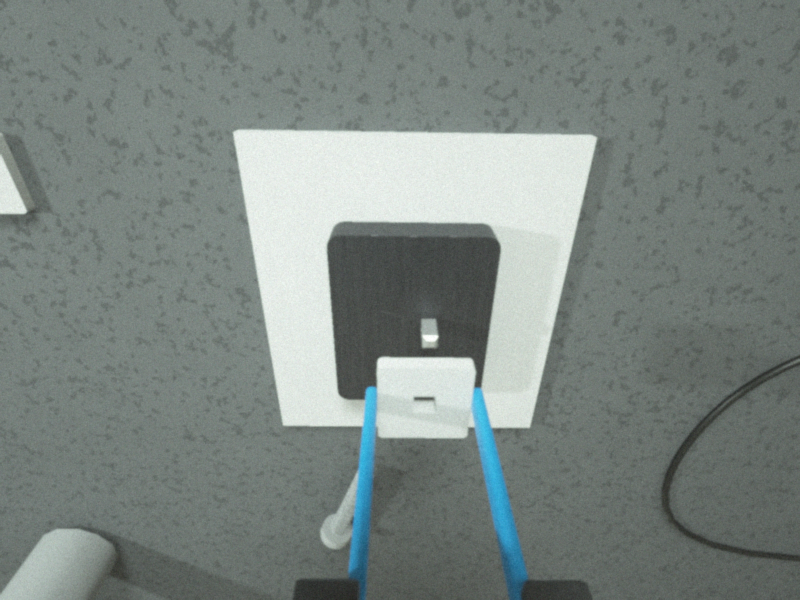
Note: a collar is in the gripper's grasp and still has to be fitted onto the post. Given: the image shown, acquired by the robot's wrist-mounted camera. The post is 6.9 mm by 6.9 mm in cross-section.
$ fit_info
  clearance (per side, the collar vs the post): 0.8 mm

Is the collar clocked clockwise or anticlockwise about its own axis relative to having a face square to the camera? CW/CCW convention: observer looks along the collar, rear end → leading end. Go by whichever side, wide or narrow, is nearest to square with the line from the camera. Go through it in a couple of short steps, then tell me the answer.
Across its leading end, its midline runs from (378, 393) to (468, 394)
Square to the camera, that would run from (378, 396) to (469, 390)
So it's rolled about 6° clockwise
So: Clockwise
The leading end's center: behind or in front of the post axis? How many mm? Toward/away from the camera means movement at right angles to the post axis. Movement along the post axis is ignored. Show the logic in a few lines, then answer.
Leading end at (423, 393), post at (430, 343)
Gap along the axis ≈ 35.2 mm
Pushed straight on, it lands at (419, 341)
Its miss has a component of 3.3 px toward the viewer
Scale that way ≈ 1.77 px/mm
Offset = 3.3 / 1.77 = 1.9 mm
So: In front, 1.9 mm
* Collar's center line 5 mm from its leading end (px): (424, 402)
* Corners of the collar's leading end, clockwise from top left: (377, 357), (473, 357), (464, 426), (378, 425)
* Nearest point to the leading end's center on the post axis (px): (435, 396)
